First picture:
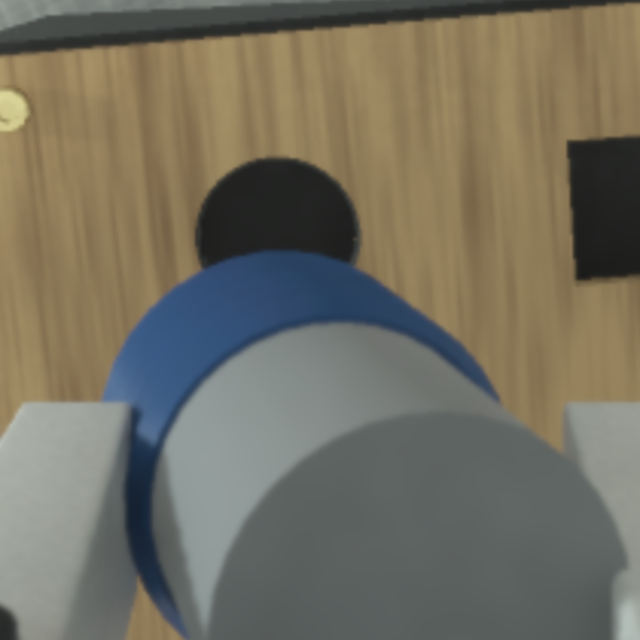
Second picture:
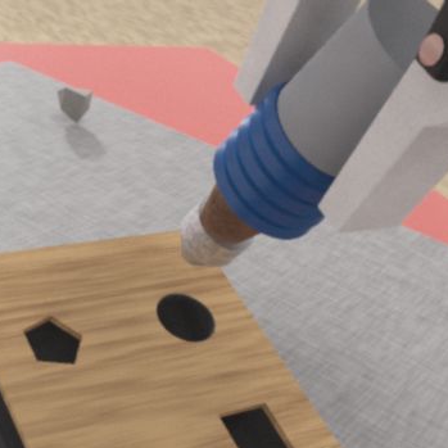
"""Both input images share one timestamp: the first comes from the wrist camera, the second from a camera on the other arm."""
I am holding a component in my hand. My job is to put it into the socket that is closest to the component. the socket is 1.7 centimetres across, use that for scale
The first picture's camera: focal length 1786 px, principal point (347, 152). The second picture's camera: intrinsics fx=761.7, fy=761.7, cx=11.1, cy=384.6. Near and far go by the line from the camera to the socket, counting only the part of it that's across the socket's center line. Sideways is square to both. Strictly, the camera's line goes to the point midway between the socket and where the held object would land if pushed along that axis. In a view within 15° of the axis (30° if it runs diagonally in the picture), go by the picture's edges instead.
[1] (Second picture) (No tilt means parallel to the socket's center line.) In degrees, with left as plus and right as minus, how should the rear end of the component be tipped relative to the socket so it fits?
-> +13°
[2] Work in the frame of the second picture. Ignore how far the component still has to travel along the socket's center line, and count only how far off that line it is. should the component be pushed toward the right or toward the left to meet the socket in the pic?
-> toward the right
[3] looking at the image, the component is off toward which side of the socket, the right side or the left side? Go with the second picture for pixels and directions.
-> the left side
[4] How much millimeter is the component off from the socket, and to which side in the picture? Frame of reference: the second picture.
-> 7.5 mm to the left
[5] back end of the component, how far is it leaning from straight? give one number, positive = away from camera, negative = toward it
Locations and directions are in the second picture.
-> -6°
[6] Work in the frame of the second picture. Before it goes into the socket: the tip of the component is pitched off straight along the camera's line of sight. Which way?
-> Away from the lens
